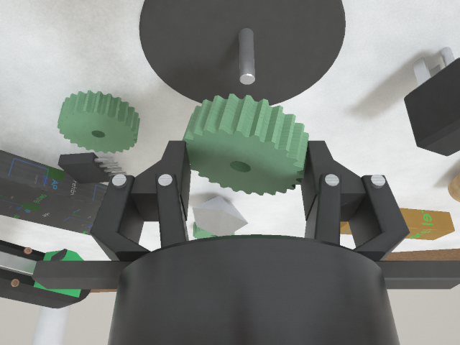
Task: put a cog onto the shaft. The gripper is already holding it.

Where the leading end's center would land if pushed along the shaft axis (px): [247, 78]
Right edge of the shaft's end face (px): [254, 79]
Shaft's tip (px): [247, 80]
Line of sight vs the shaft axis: 47.8 degrees
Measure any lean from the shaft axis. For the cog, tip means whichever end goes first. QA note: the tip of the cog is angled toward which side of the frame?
Right
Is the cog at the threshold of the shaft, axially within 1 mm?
No
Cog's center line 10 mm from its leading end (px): [243, 156]
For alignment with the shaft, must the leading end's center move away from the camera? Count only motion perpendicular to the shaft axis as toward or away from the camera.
Yes
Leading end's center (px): [248, 134]
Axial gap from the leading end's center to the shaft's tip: 29.1 mm
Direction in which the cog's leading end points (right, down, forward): [0.24, -0.87, 0.44]
